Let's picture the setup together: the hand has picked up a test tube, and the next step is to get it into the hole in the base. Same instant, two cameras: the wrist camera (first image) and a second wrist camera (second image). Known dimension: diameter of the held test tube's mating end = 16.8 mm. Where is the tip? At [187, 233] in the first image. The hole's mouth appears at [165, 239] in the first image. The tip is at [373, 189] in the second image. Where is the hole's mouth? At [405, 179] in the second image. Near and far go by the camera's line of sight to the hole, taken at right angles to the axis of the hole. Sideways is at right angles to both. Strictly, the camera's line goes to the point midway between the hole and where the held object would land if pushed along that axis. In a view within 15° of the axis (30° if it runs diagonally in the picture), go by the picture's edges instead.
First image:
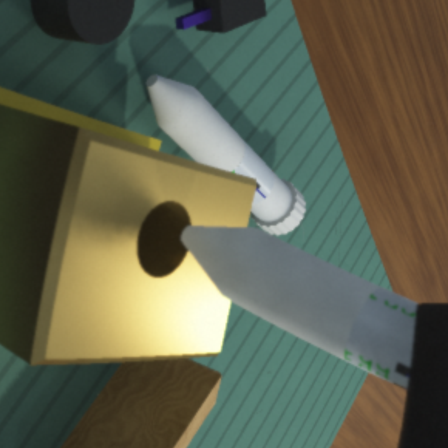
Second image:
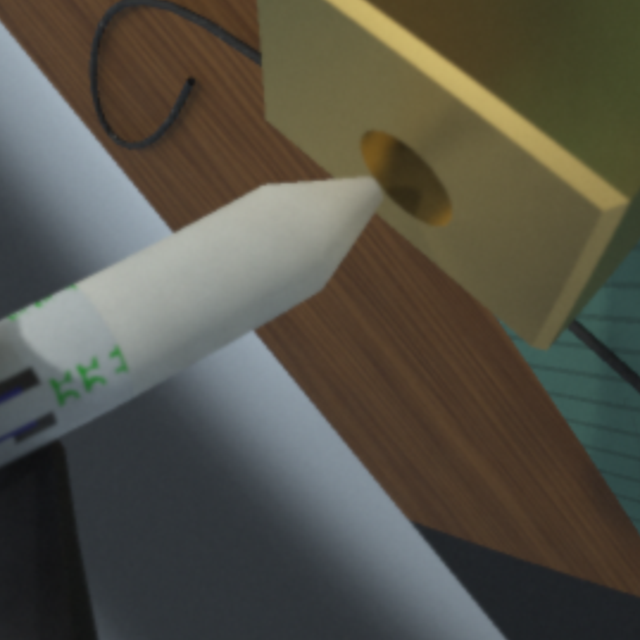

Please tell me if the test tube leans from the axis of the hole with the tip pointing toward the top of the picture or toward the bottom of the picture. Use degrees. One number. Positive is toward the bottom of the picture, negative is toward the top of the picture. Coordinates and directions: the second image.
12
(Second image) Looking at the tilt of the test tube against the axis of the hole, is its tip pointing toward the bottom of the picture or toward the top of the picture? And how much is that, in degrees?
down, 12°
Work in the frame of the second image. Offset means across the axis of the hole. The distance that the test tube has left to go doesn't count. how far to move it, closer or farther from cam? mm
closer, 3.3 mm
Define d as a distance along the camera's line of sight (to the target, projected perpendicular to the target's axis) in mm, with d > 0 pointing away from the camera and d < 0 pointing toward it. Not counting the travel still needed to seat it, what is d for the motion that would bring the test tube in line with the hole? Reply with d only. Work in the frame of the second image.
-3.3
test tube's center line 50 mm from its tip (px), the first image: [384, 333]
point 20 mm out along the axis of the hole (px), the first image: [233, 263]
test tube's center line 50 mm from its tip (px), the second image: [70, 358]
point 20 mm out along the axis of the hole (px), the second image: [307, 273]
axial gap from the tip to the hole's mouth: 3.4 mm
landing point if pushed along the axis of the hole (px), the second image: [388, 174]
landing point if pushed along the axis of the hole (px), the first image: [176, 230]
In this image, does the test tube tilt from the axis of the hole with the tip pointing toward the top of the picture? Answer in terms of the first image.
yes
